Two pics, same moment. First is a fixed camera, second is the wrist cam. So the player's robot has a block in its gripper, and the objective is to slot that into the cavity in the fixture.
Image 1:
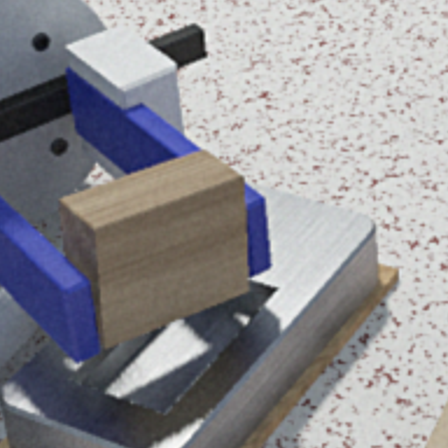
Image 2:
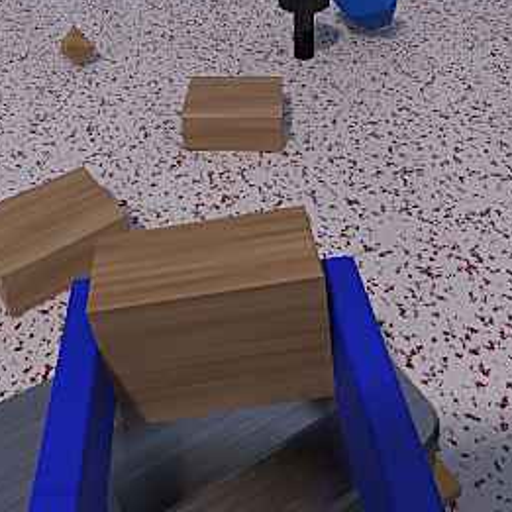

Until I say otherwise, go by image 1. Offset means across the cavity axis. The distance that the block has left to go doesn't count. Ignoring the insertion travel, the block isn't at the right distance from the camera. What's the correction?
Move it farther from the camera.
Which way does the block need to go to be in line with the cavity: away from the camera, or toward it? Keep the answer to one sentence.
It needs to go away from the camera.
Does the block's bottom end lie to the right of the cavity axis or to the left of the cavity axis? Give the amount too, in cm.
Left, 0.3 cm
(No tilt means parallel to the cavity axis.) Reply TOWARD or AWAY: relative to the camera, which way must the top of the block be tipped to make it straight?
TOWARD
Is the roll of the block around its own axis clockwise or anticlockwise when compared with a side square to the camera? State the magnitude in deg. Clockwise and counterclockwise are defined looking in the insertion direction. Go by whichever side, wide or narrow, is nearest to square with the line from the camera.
Anticlockwise, 29°
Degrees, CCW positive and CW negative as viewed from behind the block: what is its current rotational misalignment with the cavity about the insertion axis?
-24°
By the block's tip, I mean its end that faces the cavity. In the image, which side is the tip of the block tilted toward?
Left
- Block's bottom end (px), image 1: (160, 305)
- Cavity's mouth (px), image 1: (177, 332)
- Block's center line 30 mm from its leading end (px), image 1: (152, 190)
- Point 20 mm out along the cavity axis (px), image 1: (167, 263)
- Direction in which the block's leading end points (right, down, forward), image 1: [0.01, 0.89, 0.45]
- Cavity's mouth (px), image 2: (213, 405)
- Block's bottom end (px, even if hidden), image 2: (227, 370)
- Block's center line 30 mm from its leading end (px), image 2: (202, 257)
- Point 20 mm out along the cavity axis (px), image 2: (206, 334)
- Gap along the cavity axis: 1.0 cm
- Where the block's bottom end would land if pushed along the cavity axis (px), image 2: (229, 404)
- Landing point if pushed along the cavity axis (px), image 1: (164, 338)
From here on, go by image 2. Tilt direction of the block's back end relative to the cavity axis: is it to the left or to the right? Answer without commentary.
Left
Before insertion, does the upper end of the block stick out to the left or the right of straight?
left
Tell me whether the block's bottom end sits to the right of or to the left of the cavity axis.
Right
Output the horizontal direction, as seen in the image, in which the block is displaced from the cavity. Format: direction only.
right
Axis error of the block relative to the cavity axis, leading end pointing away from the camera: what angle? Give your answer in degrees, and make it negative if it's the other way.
2
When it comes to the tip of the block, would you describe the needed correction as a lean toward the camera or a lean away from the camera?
Toward
